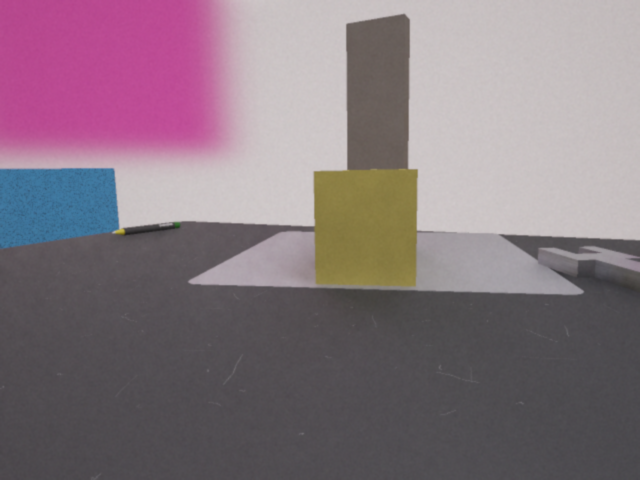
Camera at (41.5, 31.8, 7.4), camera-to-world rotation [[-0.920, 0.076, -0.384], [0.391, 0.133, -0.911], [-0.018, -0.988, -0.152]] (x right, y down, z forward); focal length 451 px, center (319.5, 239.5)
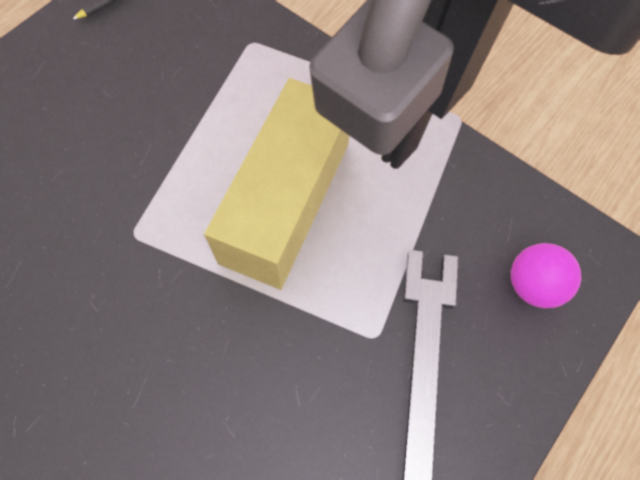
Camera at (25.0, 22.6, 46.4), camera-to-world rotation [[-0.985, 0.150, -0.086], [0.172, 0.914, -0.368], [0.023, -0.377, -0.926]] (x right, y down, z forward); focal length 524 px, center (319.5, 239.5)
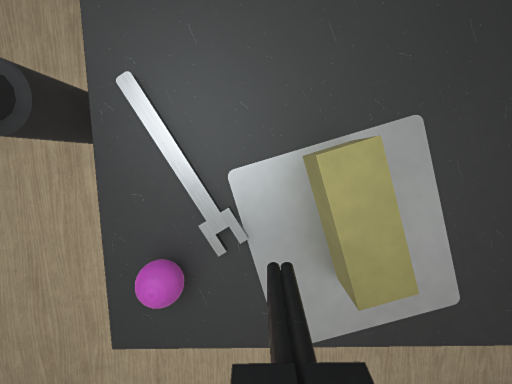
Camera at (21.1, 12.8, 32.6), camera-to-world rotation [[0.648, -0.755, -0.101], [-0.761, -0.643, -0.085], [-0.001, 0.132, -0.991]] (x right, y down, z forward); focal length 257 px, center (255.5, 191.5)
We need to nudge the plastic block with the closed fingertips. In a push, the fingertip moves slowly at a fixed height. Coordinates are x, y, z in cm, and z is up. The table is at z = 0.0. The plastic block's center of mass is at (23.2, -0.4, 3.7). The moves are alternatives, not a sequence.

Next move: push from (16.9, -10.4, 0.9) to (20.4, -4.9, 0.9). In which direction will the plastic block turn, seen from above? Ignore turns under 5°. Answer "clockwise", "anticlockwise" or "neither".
neither

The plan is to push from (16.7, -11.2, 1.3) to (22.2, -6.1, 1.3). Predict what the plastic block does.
It slides, and turns counterclockwise by about 10° (seen from above).

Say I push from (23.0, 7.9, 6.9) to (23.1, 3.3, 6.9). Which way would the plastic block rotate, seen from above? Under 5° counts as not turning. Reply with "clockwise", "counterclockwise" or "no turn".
clockwise

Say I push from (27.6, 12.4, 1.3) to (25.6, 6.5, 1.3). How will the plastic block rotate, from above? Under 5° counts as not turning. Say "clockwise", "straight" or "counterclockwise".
straight

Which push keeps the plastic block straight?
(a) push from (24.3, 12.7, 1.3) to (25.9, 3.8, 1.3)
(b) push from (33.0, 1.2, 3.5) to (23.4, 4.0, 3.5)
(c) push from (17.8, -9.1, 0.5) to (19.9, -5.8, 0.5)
(c)

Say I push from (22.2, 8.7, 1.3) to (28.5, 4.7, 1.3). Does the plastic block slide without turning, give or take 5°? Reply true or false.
false

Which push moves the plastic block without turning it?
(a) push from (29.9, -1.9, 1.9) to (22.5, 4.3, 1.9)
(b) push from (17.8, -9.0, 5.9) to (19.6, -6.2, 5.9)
(b)
